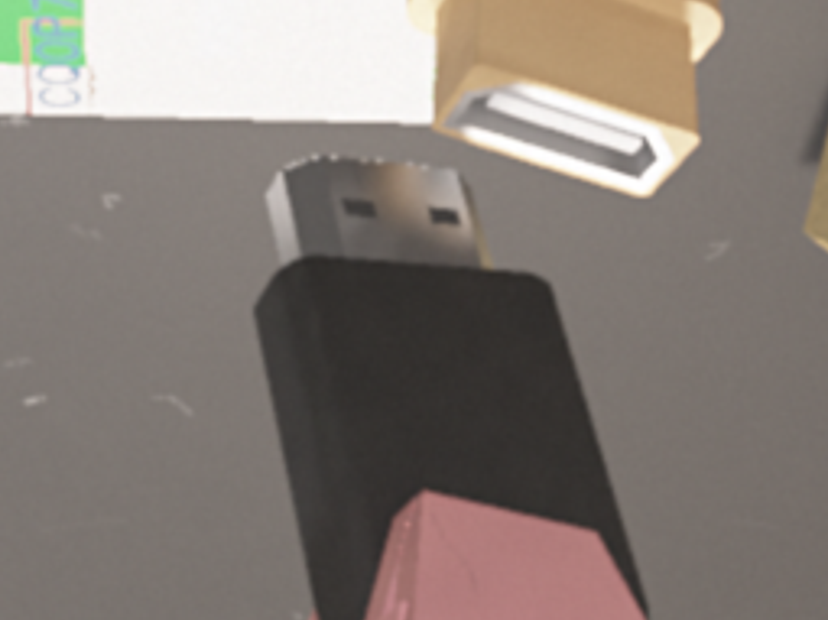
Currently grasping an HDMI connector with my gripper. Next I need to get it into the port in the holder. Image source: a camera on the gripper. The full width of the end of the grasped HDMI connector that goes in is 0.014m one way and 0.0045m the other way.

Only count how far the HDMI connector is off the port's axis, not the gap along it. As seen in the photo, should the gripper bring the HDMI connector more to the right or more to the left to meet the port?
It should bring it more to the right.
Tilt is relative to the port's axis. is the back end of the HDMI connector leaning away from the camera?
yes
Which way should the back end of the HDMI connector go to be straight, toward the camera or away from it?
Toward the camera, by 2°.
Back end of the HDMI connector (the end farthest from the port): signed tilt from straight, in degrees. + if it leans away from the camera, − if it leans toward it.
2°
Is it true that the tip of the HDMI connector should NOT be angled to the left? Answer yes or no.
yes
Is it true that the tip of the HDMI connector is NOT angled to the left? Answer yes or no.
no
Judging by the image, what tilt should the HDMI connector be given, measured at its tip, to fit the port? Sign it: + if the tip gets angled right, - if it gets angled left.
14°
